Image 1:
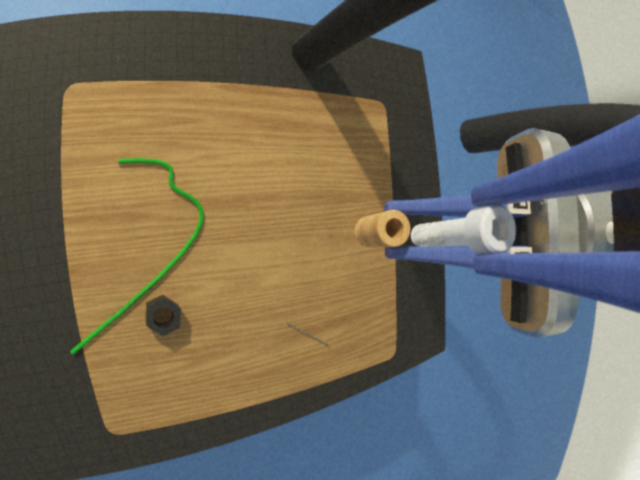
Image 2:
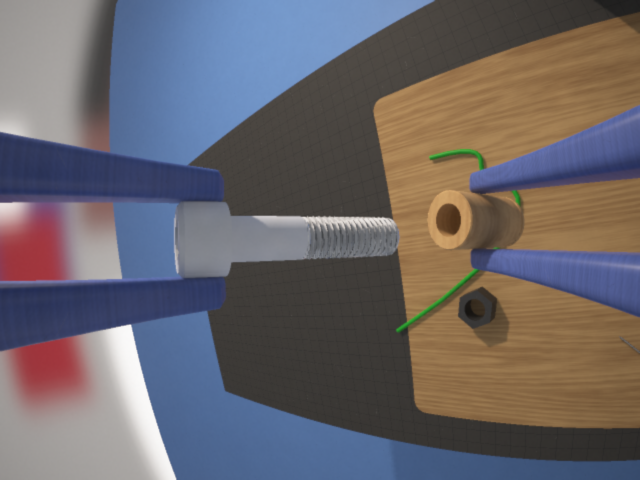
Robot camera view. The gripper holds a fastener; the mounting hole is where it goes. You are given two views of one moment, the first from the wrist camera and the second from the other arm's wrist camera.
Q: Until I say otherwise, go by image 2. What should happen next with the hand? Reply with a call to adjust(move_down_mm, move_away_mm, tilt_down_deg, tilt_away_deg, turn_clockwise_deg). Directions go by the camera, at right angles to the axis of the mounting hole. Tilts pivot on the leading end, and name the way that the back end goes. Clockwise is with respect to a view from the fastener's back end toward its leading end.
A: adjust(-4.8, 0.5, 0, -1, 0)
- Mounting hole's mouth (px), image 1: (394, 228)
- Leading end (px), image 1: (420, 235)
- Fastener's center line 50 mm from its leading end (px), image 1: (495, 229)
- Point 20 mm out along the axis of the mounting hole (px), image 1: (414, 225)
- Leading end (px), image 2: (388, 236)
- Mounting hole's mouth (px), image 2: (448, 220)
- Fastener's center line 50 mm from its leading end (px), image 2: (188, 239)
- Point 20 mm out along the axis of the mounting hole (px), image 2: (400, 218)
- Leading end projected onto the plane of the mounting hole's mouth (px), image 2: (449, 235)
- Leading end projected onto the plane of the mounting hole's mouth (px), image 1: (395, 237)

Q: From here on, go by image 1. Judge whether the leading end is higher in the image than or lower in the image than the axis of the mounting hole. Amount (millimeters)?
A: Lower, 4.8 mm

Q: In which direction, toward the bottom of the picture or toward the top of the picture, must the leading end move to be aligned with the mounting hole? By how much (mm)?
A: Up, 4.8 mm
